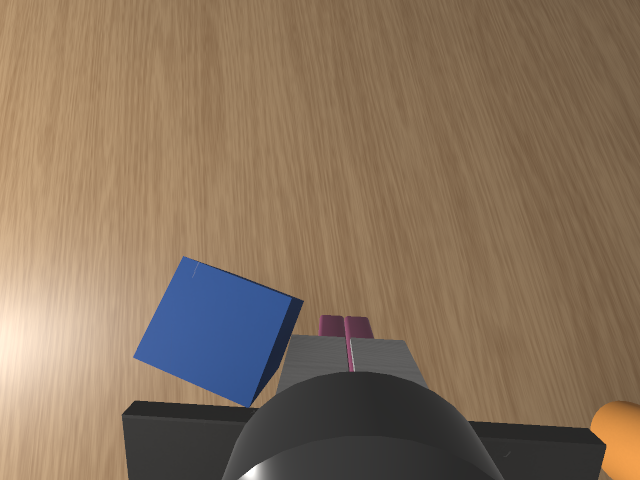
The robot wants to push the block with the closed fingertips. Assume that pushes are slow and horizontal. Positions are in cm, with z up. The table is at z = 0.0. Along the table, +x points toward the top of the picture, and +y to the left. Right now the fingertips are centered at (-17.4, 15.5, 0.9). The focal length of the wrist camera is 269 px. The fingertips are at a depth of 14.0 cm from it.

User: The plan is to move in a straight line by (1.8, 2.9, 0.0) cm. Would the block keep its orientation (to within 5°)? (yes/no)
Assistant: no
